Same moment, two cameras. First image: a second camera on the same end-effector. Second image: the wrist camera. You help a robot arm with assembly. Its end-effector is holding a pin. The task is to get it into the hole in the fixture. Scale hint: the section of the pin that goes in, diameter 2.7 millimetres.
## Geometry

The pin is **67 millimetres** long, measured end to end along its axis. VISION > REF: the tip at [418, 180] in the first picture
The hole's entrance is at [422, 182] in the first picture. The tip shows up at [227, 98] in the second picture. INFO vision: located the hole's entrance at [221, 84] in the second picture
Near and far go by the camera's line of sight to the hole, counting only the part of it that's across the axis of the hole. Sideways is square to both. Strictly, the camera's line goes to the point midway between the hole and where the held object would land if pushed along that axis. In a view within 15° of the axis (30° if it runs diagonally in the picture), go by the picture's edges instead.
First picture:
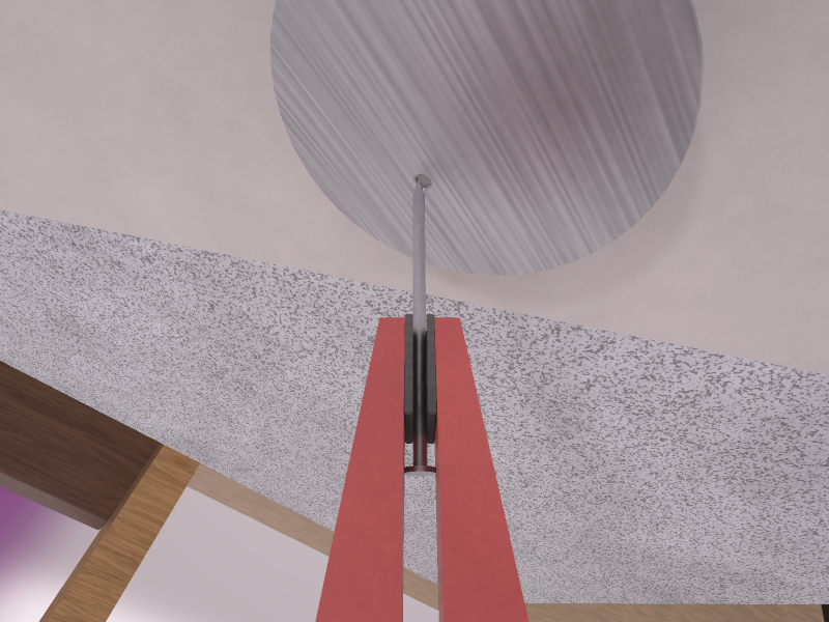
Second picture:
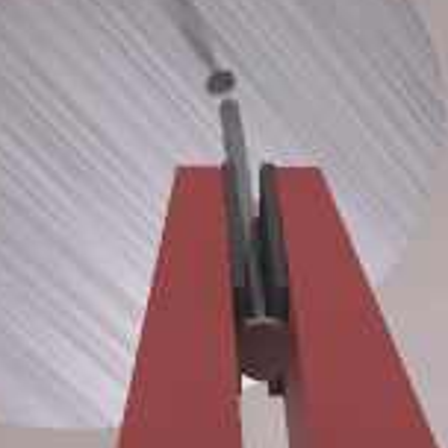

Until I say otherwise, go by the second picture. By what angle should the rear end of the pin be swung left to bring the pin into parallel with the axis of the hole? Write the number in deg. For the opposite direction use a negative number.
-8

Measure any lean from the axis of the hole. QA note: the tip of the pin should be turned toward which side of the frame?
Left

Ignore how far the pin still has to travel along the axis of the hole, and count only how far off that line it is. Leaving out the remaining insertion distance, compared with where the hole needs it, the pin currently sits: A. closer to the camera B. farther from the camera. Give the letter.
B

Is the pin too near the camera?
No

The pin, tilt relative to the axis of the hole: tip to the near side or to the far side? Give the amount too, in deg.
21° to the far side

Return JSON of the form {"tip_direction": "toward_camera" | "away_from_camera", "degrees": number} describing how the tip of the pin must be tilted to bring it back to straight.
{"tip_direction": "toward_camera", "degrees": 21}
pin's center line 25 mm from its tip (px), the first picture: [419, 272]
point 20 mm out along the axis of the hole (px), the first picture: [397, 235]
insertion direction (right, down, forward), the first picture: [0.29, -0.73, 0.62]
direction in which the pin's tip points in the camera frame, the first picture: [0.00, -0.90, 0.43]
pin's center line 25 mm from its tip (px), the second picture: [238, 170]
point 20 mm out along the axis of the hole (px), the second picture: [272, 171]
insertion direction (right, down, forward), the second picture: [-0.28, -0.42, 0.86]
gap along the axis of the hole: 1 mm
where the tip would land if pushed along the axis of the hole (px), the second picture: [224, 92]
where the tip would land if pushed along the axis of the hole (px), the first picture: [420, 177]
